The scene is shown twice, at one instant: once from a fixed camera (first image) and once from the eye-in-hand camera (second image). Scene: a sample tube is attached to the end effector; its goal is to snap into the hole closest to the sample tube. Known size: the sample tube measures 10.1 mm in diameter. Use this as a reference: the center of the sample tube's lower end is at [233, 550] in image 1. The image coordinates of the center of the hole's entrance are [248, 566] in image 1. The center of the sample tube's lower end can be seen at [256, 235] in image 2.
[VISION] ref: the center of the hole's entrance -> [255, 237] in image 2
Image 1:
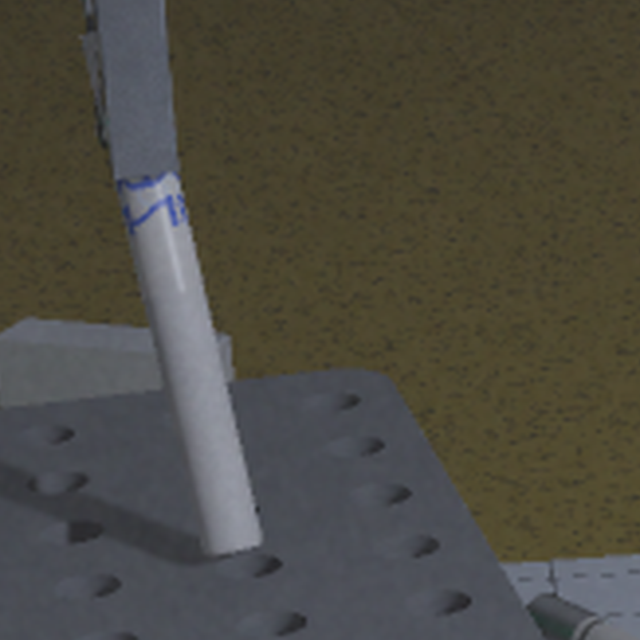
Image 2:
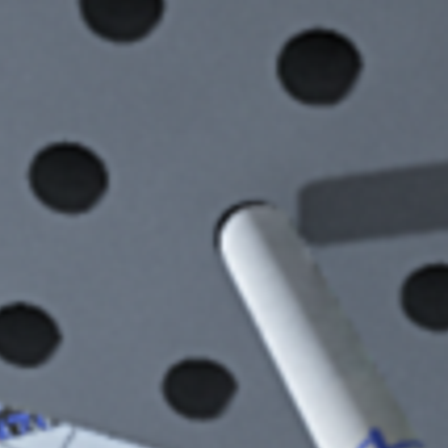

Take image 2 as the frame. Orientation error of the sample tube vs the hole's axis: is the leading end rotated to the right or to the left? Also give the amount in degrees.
left, 20 degrees

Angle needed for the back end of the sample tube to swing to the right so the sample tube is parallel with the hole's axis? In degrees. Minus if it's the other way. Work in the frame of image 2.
-20

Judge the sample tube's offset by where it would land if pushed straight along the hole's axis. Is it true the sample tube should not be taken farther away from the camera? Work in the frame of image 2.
No

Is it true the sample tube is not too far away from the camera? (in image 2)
Yes
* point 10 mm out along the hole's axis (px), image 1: [242, 510]
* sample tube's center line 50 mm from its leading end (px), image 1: [163, 252]
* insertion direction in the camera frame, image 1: [0.05, 0.89, 0.46]
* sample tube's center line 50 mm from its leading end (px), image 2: [370, 446]
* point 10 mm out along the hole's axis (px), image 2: [248, 274]
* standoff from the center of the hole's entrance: 3 mm
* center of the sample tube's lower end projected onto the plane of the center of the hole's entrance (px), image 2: [258, 223]
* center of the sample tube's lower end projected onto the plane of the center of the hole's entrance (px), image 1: [235, 568]

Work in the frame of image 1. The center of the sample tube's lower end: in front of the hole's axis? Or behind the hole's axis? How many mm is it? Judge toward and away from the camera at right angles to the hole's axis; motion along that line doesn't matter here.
in front, 1 mm

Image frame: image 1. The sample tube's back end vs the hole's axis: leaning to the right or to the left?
left

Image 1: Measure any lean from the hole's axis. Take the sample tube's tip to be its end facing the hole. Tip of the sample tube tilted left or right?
Right
